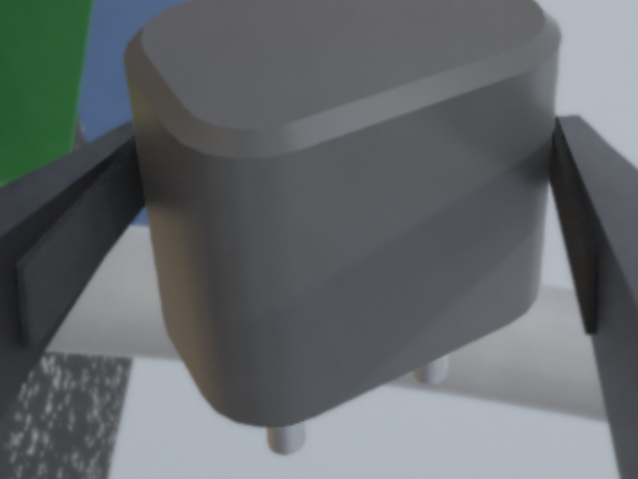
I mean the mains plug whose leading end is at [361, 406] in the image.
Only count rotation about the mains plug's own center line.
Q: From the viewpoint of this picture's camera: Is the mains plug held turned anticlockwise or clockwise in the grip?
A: Anticlockwise
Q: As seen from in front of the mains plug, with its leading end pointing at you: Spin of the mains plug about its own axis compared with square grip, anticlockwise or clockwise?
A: Clockwise
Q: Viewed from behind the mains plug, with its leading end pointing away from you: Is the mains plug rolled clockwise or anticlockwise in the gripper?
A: Anticlockwise
